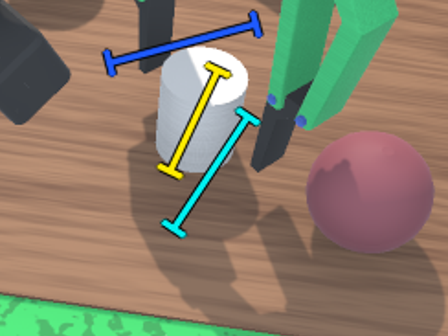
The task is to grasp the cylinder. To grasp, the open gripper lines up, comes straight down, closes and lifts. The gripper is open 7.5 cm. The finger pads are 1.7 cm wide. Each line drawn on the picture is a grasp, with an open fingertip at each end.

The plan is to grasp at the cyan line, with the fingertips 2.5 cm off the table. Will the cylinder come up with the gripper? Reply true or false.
false
